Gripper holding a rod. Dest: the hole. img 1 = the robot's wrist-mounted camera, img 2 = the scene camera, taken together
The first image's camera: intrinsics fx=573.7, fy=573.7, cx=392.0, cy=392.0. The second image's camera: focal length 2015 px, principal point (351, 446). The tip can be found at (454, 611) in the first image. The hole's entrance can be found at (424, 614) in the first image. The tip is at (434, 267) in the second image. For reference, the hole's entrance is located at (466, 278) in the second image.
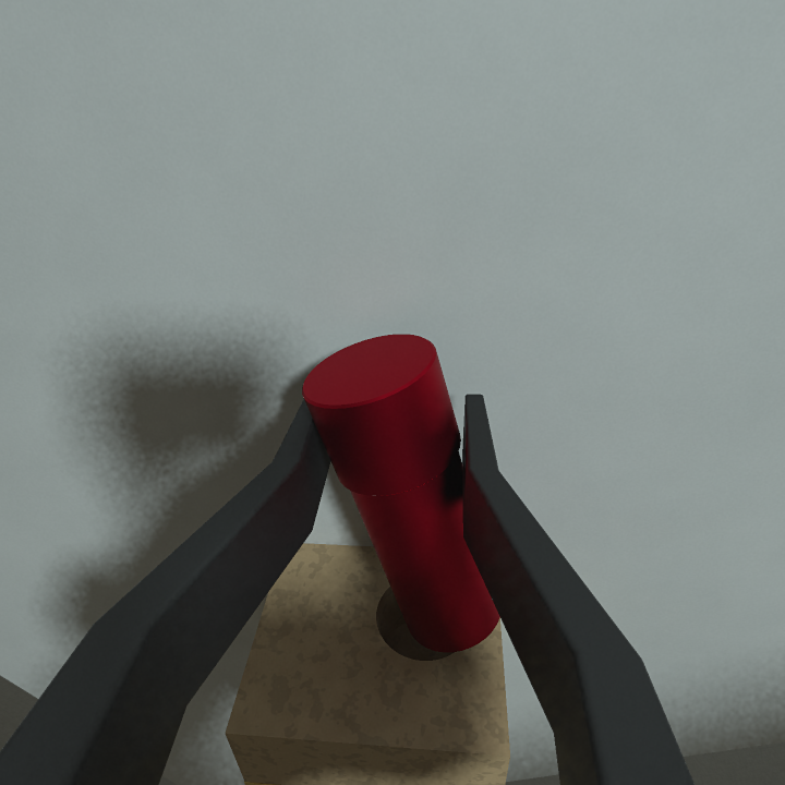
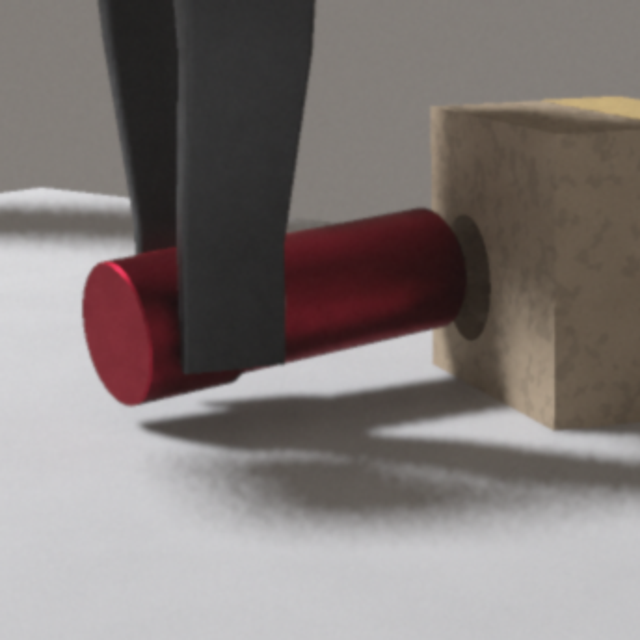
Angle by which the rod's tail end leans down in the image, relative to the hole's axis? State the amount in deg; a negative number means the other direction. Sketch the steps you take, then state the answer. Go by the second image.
Tip at (434, 267)
50 mm back along its center line: (239, 308)
If it were straight, that would be at (214, 283)
The difference has a component of 26.7 px down in the image
At about 4.77 px/mm, that's 26.7 / 4.77 = 5.6 mm
Its tail end leans asin(5.6 / 50) = 6° that way, so its tip points up in the image
So: 6
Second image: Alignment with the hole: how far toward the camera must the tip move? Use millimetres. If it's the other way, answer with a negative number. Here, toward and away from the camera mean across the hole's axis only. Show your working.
The second image: tip at (434, 267), hole at (466, 278)
The first image: tip at (454, 611), hole at (424, 614)
Let g be the gap along the axis, d the offset away from the second image's camera, and s the offset downward in the second image
s ≈ -2.9 mm
In the second image it looks 7.0 mm out along the axis: 0.93 g + 0.36 d = 7.0
In the first image it looks 8.3 mm across the axis (right is positive): 0.99 d - 0.14 s = 8.3
Solving: g = 4.4 mm, d = 8.0 mm
So: 8.0
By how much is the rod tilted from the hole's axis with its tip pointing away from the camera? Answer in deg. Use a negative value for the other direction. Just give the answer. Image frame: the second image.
14
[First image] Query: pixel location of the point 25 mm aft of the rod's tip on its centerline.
(431, 547)
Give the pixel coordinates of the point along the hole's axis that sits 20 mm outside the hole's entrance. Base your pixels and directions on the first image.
(424, 569)
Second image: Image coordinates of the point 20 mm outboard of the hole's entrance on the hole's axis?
(379, 284)
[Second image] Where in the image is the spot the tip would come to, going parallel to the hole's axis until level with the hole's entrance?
(452, 265)
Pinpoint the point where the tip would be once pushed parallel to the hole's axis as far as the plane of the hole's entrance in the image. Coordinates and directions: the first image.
(453, 621)
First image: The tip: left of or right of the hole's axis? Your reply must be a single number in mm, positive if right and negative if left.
8.3
